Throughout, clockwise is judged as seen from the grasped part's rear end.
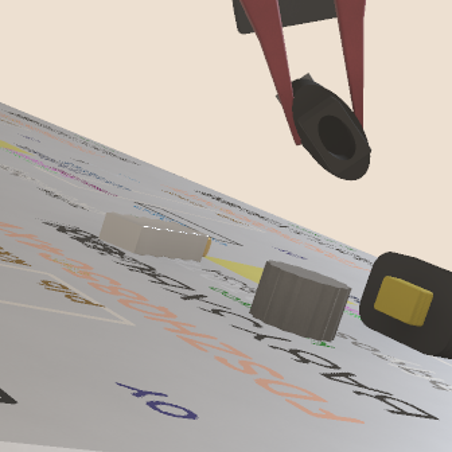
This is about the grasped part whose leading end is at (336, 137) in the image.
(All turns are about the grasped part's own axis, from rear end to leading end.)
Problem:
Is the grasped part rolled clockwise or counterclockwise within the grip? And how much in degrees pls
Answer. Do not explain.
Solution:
Clockwise, 26°
